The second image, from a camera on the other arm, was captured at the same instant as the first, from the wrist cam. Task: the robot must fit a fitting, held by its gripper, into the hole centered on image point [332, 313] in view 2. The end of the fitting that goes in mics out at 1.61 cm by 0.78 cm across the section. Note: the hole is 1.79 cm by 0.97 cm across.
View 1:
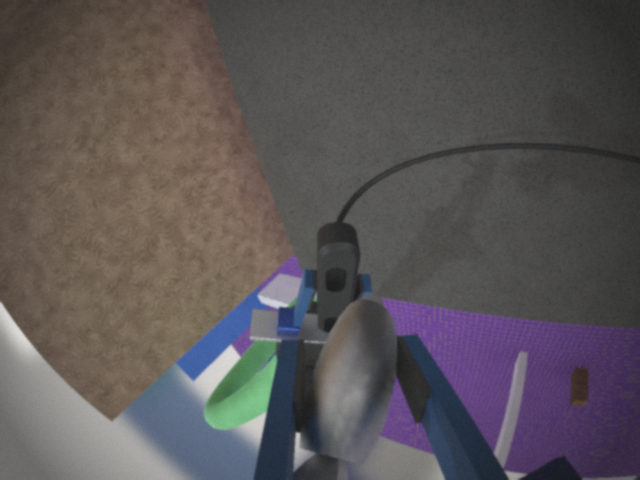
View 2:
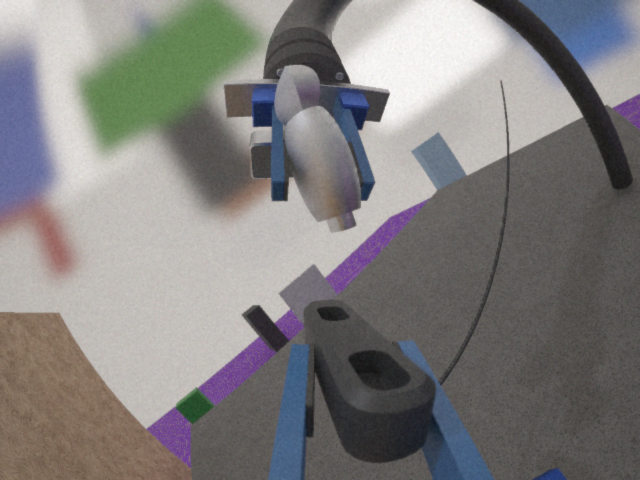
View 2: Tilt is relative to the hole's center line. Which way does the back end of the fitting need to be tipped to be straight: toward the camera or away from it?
The back end needs to be tipped away from the camera.
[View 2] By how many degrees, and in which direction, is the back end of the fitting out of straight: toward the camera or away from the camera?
6°, toward the camera
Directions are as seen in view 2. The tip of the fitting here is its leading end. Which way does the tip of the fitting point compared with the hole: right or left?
Right
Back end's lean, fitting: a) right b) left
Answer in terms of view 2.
b
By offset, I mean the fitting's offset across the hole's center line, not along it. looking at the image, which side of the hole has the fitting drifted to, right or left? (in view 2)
right
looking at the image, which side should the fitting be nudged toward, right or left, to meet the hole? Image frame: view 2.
left
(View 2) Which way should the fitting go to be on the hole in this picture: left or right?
left
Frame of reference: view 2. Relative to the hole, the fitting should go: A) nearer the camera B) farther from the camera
A
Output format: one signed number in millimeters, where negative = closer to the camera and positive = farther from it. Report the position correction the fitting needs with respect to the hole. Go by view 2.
-22
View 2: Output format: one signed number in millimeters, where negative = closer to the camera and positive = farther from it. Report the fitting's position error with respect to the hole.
22
